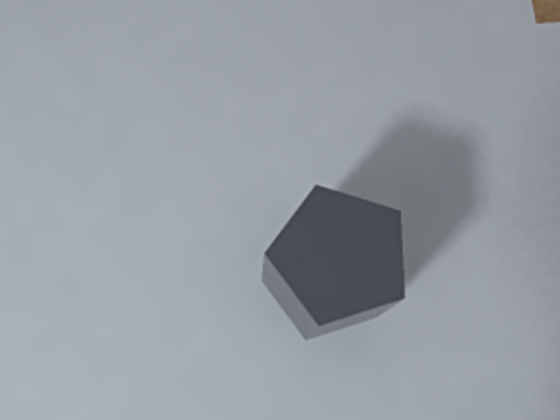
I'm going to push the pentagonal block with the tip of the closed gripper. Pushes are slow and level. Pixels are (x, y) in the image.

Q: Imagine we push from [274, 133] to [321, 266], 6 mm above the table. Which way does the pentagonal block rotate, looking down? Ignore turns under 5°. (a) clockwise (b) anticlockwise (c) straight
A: c
